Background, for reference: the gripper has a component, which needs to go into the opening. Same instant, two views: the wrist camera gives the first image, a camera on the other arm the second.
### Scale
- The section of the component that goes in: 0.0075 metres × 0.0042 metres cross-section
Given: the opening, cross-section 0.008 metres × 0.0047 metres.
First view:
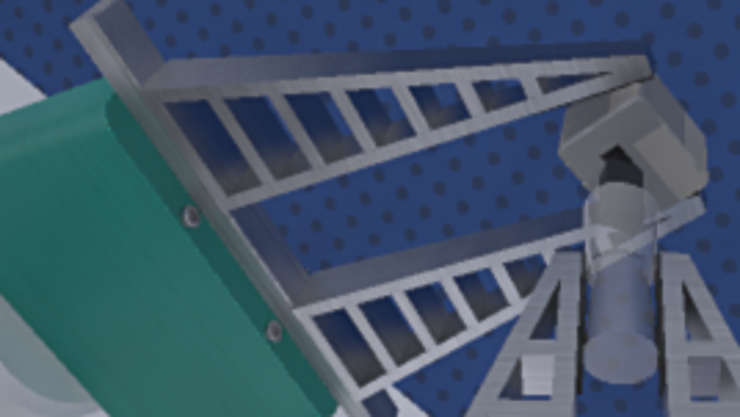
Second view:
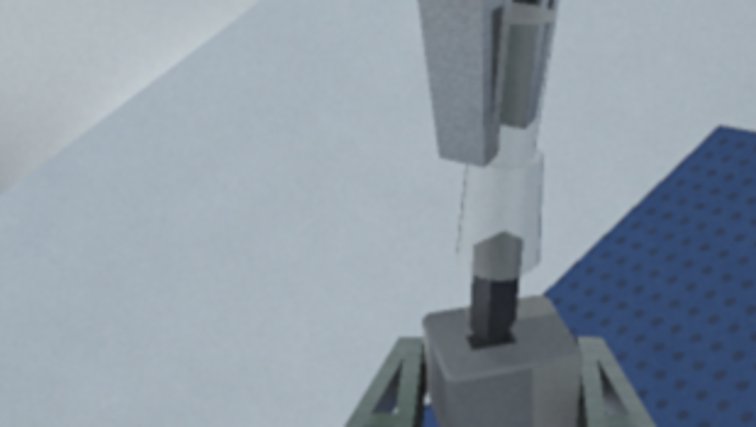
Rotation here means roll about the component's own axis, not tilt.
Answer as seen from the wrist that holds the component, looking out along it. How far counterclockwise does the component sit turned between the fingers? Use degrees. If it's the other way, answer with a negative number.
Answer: -20.7

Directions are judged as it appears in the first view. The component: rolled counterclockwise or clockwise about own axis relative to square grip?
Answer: clockwise

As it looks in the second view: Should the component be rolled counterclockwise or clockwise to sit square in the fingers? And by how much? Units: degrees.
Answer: counterclockwise, 20.7°

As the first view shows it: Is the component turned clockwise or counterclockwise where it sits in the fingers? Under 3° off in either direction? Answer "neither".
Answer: clockwise
